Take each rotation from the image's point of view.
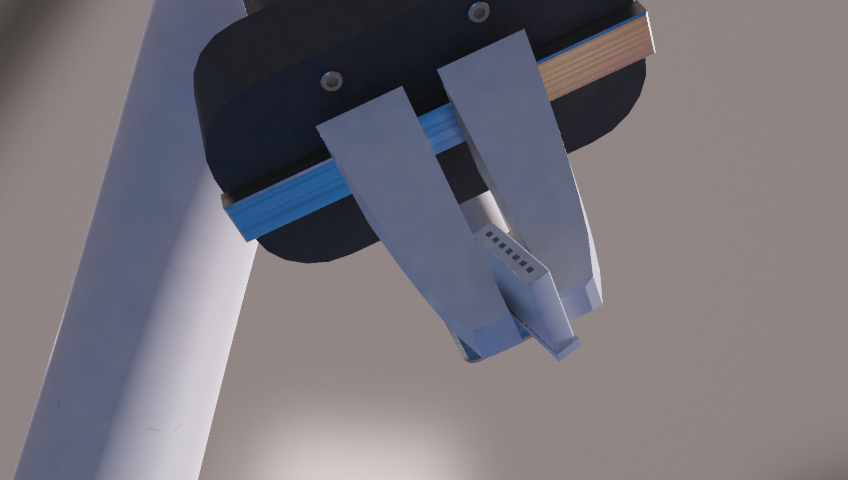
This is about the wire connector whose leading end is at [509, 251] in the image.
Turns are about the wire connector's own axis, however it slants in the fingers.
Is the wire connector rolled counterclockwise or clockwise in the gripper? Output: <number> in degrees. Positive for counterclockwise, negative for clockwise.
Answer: 16
